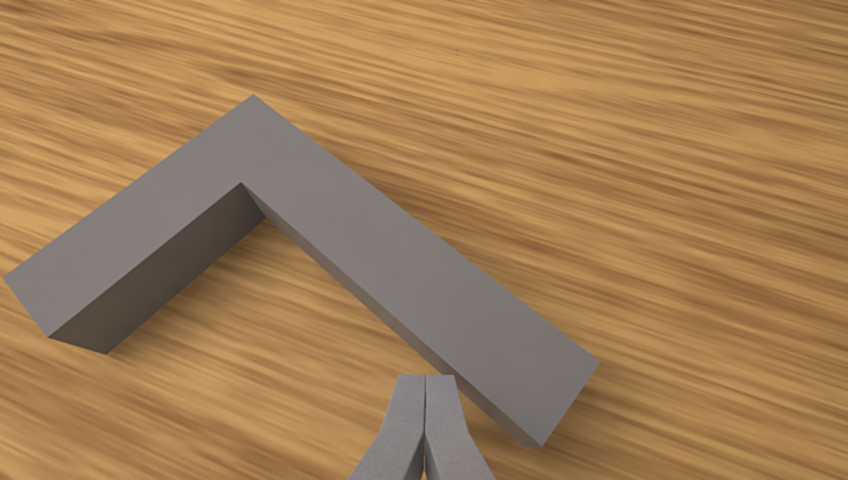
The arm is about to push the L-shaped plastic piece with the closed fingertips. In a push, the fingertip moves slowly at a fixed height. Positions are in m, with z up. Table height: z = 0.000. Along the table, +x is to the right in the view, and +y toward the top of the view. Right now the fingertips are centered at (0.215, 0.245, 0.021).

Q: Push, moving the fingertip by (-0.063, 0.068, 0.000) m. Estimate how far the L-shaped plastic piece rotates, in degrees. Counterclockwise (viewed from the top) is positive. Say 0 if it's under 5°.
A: 0

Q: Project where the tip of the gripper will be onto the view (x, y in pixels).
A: (240, 181)
